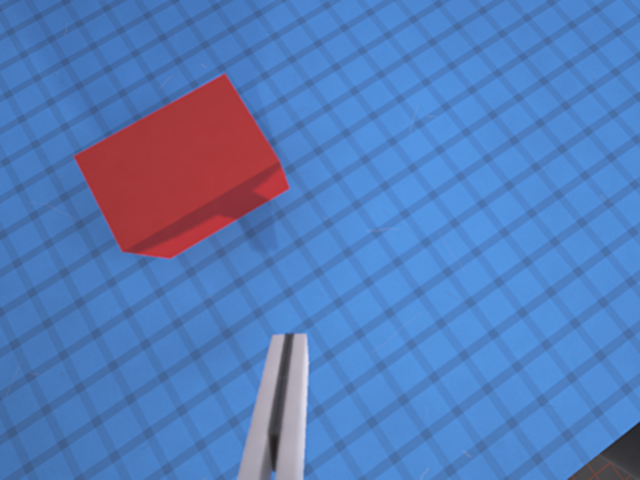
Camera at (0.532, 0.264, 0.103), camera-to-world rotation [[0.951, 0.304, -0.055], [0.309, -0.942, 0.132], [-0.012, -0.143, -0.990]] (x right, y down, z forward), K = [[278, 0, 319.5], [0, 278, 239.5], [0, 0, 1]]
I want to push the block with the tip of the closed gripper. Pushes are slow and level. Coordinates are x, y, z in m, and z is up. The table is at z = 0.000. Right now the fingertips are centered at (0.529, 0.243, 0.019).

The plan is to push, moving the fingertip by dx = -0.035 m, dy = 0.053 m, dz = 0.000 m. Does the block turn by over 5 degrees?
Yes.

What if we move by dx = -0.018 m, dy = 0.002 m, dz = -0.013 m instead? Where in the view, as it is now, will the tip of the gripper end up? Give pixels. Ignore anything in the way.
(246, 315)

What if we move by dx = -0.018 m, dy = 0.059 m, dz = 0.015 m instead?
(291, 119)

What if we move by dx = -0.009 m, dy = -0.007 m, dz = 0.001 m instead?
(252, 362)
